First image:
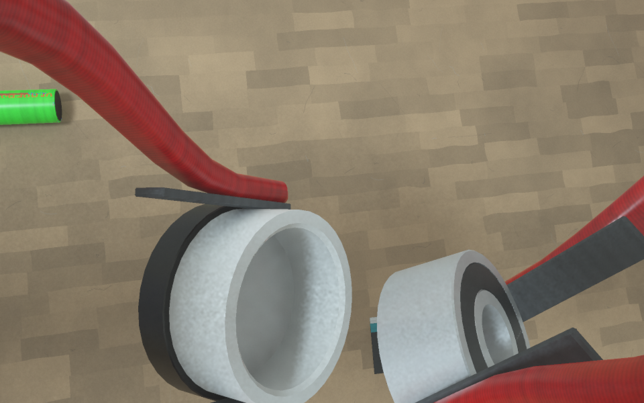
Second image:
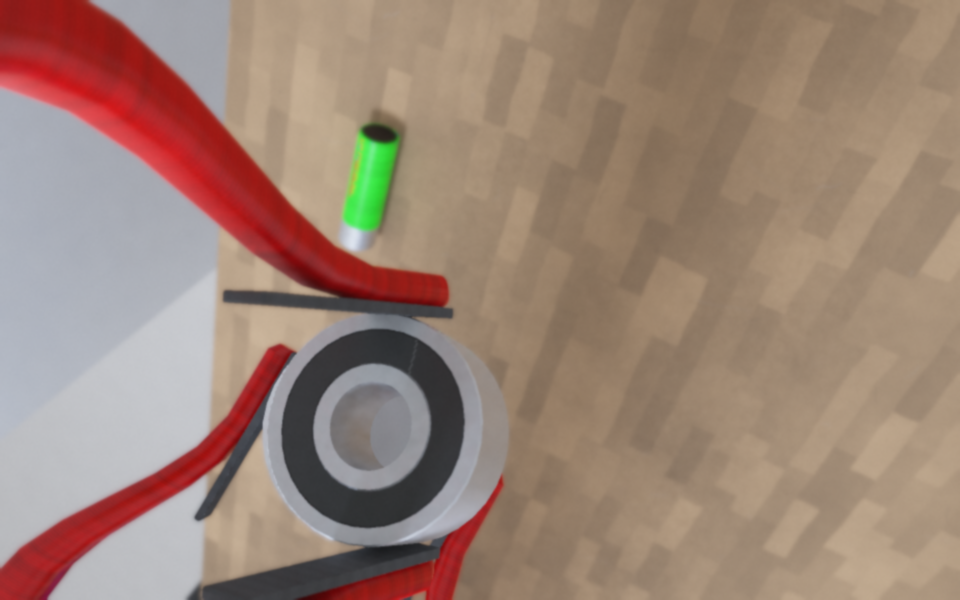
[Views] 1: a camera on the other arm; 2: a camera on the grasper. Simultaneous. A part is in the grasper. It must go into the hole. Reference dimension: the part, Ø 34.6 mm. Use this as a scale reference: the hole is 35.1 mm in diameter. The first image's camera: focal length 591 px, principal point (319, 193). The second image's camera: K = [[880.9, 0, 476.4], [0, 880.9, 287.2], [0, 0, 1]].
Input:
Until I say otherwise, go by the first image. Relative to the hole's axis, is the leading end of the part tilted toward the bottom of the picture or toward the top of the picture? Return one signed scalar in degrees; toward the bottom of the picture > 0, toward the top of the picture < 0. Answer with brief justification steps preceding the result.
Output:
Leading end at (425, 354)
10 mm back along its center line: (471, 345)
If it were straight, that would be at (473, 363)
The difference has a component of 18.2 px toward the top of the picture
At about 5.43 px/mm, that's 18.2 / 5.43 = 3.4 mm
Its back end leans asin(3.4 / 10) = 20° that way, so its leading end points toward the bottom of the picture
Answer: 20
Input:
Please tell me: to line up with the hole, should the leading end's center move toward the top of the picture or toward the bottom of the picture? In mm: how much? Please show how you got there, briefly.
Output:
Leading end at (425, 354), hole at (296, 308)
Gap along the axis ≈ 27.5 mm
Pushed straight in, it lands at (315, 334)
Its miss has a component of 23.0 px toward the bottom of the picture
Scale that way ≈ 4.61 px/mm
Offset = 23.0 / 4.61 = 5.0 mm
Answer: Up, 5.0 mm
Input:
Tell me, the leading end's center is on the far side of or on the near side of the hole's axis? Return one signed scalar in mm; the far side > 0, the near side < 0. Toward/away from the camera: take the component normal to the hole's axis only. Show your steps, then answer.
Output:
Leading end at (425, 354), hole at (296, 308)
Gap along the axis ≈ 27.5 mm
Pushed straight in, it lands at (315, 334)
Its miss has a component of 22.9 px to the far side
Scale that way ≈ 2.73 px/mm
Offset = 22.9 / 2.73 = 8.4 mm
Answer: 8.4
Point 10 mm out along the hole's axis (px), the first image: (334, 313)
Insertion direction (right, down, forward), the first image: [-0.80, 0.00, 0.60]
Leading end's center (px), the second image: (407, 434)
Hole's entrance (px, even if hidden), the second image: (371, 434)
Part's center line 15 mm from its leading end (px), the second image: (371, 425)
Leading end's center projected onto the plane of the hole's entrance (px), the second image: (419, 418)
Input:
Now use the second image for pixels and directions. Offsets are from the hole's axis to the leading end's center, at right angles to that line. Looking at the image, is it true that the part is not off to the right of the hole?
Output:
No
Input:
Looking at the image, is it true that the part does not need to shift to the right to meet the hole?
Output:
Yes
